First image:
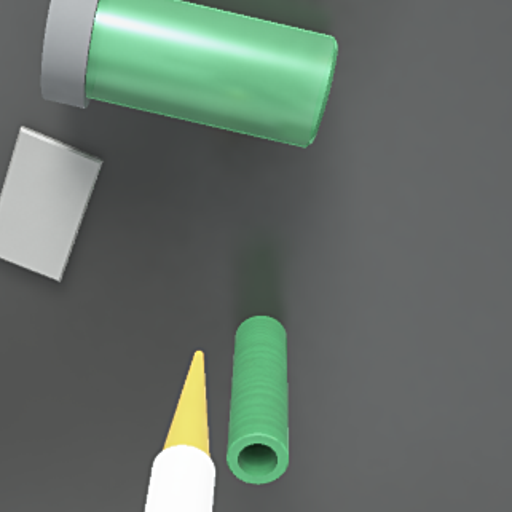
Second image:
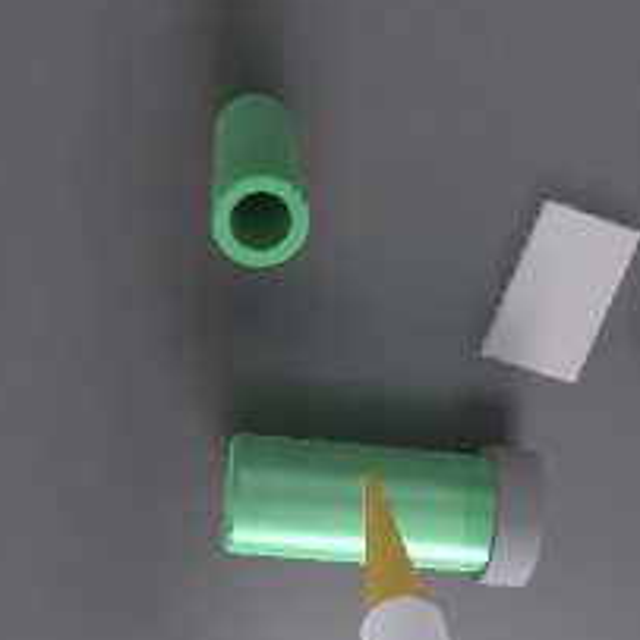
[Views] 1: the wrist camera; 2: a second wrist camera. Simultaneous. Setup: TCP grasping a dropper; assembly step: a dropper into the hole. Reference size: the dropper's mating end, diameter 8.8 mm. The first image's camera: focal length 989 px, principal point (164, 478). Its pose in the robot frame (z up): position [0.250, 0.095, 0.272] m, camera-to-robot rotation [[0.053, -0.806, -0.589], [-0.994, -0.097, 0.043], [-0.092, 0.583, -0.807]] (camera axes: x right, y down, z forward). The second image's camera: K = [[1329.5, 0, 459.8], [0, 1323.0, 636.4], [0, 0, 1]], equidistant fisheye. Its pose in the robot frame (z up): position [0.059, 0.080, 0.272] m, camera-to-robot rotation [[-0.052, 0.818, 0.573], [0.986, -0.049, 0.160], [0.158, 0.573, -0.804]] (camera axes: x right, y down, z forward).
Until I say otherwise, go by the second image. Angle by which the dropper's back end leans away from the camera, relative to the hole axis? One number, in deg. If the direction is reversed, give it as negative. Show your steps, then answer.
If it were straight, the dropper would be seen about 29° from end-on
It's seen about 29° from end-on
Its back end leans 29 - 29 = 0°
Answer: 0
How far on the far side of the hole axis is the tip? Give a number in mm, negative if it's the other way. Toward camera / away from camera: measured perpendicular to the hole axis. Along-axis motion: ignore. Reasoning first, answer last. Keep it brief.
The second image: tip at (369, 477), hole at (260, 221)
The first image: tip at (199, 354), hole at (257, 460)
Let g be the gap along the axis, d the offset away from the second image's camera, and s the offset to the right in the second image
s ≈ 9.8 mm
In the second image it looks 39.7 mm out along the axis: 0.29 g + 0.95 d - 0.08 s = 39.7
In the first image it looks -20.8 mm out along the axis: 0.57 g - 0.82 d + 0.05 s = -20.8
Solving: g = 16.6 mm, d = 37.5 mm
Answer: +37.5
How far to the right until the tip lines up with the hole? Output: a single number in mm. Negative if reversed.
-9.8
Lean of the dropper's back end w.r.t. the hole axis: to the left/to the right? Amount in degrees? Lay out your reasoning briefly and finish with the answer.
Tip at (369, 477)
30 mm back along its center line: (393, 585)
If it were straight, that would be at (393, 585)
The difference has a component of 0.0 px to the left
At about 7.63 px/mm, that's 0.0 / 7.63 = 0.0 mm
Its back end leans asin(0.0 / 30) = 0° that way
Answer: 0°
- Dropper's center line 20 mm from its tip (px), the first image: (192, 407)
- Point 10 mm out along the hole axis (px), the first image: (256, 485)
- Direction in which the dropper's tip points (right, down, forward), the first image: [0.09, -0.58, 0.81]
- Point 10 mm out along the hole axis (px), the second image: (262, 241)
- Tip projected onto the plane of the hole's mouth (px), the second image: (359, 429)
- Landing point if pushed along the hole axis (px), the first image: (203, 317)
